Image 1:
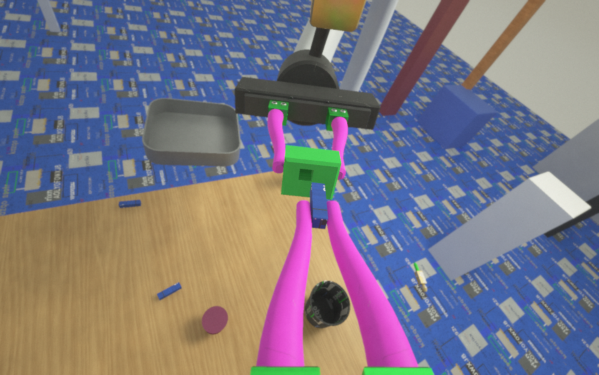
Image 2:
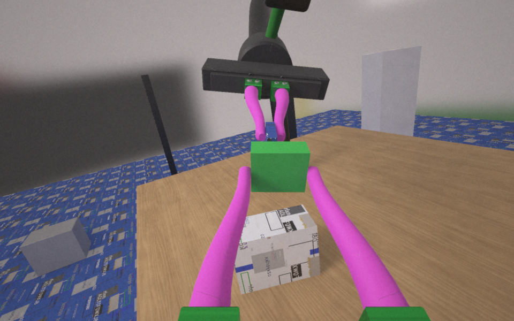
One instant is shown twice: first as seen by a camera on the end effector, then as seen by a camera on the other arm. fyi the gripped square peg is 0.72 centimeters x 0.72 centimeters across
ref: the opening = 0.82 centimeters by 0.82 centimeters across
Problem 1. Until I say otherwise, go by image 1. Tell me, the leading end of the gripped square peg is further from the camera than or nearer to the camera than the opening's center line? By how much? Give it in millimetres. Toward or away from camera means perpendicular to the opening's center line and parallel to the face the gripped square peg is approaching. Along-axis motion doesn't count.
nearer, 0.4 mm

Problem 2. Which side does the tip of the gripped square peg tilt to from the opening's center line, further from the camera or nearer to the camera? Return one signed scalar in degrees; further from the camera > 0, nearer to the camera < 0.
0

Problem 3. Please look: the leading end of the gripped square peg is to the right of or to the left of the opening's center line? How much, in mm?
right, 6.2 mm

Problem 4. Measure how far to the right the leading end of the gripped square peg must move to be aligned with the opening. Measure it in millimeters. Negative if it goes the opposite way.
-6.2

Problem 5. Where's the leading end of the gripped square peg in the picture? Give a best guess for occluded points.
(317, 187)

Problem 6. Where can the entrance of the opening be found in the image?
(305, 175)

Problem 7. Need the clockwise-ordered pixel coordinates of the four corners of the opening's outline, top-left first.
(299, 168), (313, 170), (311, 181), (298, 179)

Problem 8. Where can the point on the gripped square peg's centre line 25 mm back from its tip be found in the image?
(319, 219)

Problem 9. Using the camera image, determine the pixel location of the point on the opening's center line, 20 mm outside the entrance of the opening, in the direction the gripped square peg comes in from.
(306, 196)

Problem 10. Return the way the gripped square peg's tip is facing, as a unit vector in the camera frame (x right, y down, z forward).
[0.02, -0.62, 0.79]

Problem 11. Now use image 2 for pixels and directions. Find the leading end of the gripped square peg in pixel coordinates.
(271, 142)

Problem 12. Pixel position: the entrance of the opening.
(282, 153)

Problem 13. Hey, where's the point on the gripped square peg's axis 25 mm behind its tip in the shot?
(270, 127)

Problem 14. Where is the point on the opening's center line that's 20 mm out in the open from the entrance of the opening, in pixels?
(279, 139)

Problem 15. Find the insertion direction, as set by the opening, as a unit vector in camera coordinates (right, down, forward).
[0.00, 0.53, -0.85]

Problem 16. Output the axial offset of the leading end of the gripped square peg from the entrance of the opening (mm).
13.3 mm

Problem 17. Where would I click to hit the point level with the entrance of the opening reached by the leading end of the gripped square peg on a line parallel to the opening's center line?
(272, 151)

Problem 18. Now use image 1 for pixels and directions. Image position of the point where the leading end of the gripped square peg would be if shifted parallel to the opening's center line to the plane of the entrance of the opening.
(316, 174)

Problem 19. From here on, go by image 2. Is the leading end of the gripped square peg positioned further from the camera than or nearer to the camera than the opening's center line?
nearer
